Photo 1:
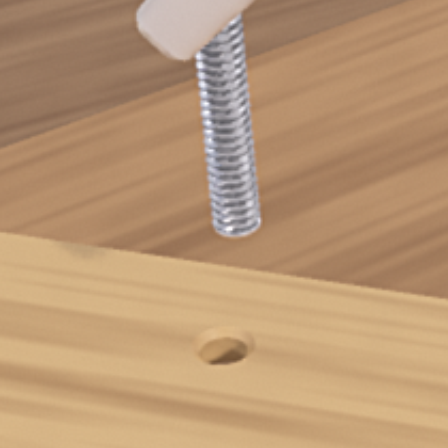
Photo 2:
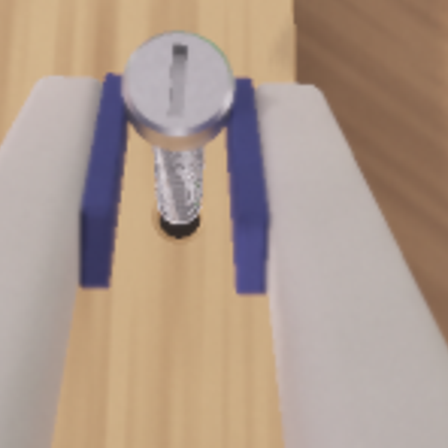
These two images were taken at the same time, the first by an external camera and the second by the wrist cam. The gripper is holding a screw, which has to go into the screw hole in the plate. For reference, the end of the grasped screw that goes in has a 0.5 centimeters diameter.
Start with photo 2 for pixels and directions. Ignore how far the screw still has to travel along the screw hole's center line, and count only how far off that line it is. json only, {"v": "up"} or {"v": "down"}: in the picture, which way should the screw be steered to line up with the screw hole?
{"v": "up"}
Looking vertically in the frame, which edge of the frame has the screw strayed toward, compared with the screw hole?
The bottom edge
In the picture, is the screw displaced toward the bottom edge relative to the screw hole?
Yes
